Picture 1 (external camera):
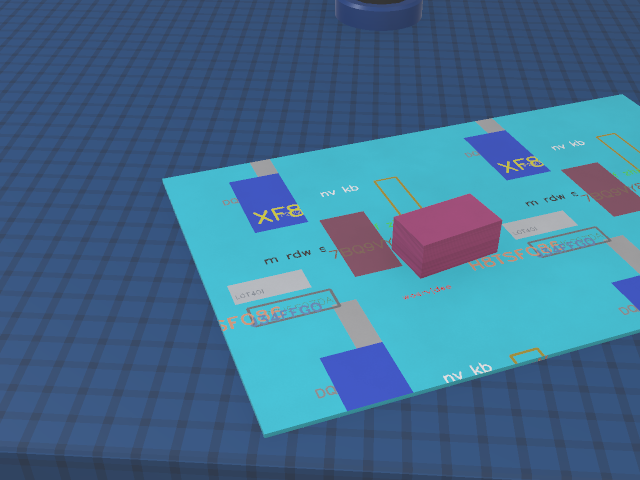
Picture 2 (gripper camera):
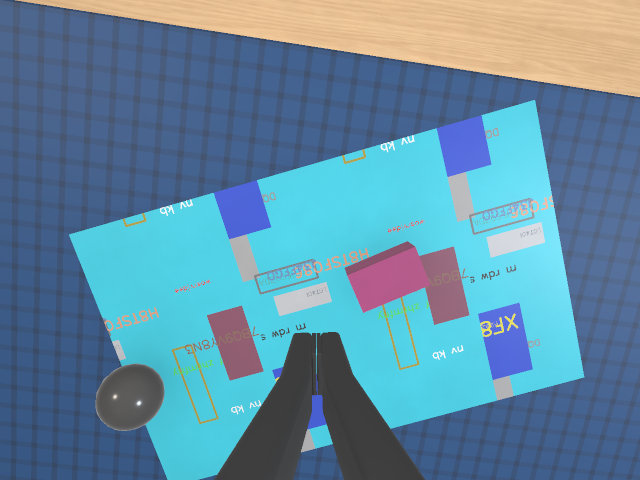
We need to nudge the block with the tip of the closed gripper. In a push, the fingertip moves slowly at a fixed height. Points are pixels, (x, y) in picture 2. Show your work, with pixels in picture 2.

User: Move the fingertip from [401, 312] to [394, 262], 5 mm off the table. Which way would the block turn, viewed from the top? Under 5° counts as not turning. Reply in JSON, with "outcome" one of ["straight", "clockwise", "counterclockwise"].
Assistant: Center of mass: [385, 276]
Looking along the push, its line passes 10 mm right of the center of mass.
Pushing on the right turns it counterclockwise.
Answer: {"outcome": "counterclockwise"}
